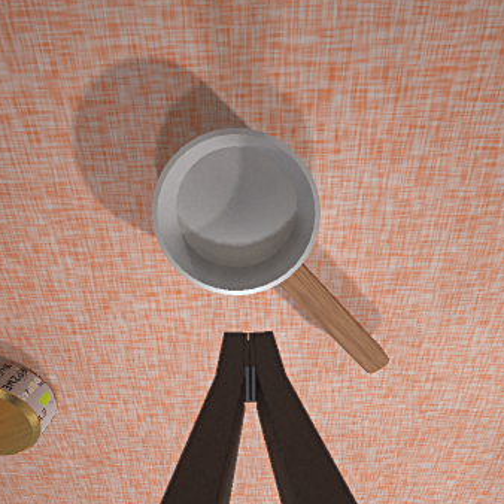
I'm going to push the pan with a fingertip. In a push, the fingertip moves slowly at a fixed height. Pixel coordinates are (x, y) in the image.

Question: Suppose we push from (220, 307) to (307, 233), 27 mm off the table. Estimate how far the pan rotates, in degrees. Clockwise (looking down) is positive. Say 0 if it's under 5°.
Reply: -46
